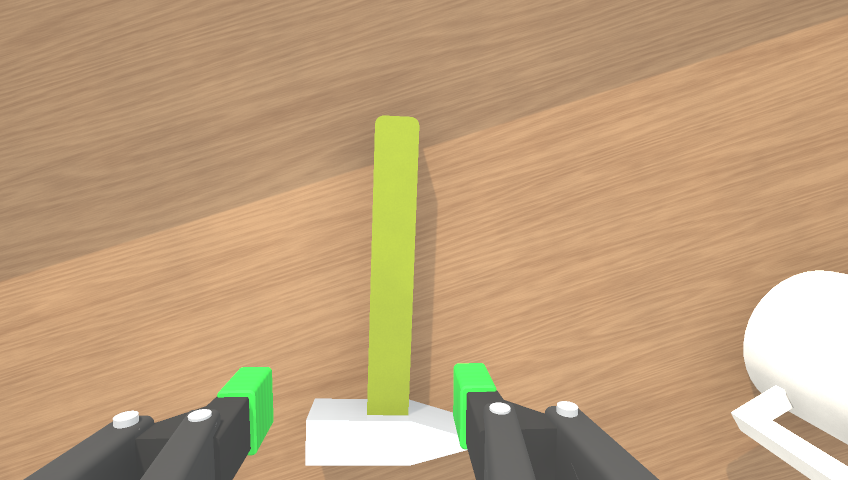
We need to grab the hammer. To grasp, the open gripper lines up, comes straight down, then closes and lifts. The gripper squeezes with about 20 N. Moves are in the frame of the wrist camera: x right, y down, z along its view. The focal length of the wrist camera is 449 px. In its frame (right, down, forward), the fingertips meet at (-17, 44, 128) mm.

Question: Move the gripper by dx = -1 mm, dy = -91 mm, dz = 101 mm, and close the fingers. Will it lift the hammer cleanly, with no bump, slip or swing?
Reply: No.
